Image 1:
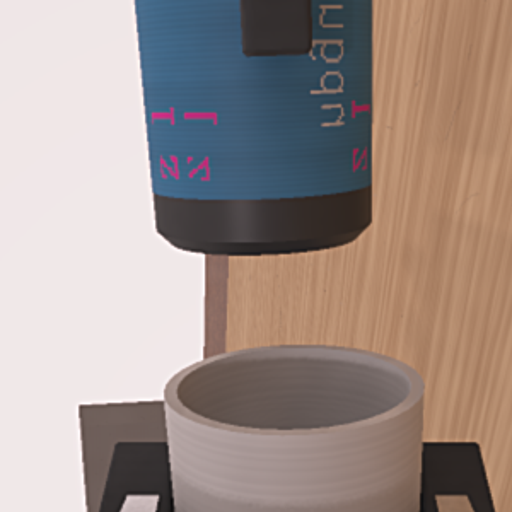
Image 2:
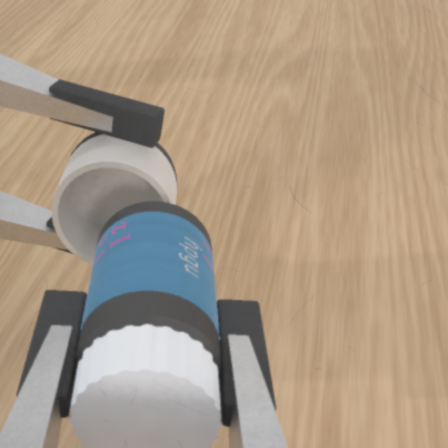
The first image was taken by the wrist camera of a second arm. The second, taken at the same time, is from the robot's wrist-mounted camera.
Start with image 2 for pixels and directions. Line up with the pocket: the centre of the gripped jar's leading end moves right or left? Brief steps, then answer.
Leading end at [154, 248], pocket at [112, 219]
Gap along the axis ≈ 17.2 mm
Pushed straight in, it lands at [158, 215]
Its miss has a component of 44.6 px right
Scale that way ≈ 3.45 px/mm
Offset = 44.6 / 3.45 = 12.9 mm
Answer: Left
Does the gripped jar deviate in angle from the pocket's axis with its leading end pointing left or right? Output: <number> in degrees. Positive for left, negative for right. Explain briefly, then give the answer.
Leading end at [154, 248]
50 mm back along its center line: [147, 384]
If it were straight, that would be at [137, 384]
The difference has a component of 9.3 px right
At about 4.91 px/mm, that's 9.3 / 4.91 = 1.9 mm
Its rear end leans asin(1.9 / 50) = 2° that way, so its leading end points left
Answer: 2
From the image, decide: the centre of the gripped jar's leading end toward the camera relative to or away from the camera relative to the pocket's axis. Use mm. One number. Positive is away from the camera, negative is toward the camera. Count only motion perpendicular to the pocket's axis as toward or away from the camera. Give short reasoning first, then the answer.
Image 2: leading end at [154, 248], pocket at [112, 219]
Image 1: leading end at [264, 238], pocket at [293, 384]
Let g be the gap along the axis, d the offset away from image 2's camera, and s the offset to the right in image 2
s ≈ 12.9 mm
In image 2 it looks 4.7 mm out along the axis: 0.52 g + 0.85 d - 0.06 s = 4.7
In image 1 it looks 20.7 mm out along the axis: 0.94 g - 0.02 d + 0.34 s = 20.7
Solving: g = 17.3 mm, d = -4.1 mm
Answer: -4.1
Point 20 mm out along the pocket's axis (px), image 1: [289, 236]
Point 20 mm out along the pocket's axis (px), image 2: [103, 258]
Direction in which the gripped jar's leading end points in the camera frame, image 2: [0.03, -0.65, 0.76]
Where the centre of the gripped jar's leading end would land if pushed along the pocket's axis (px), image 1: [269, 355]
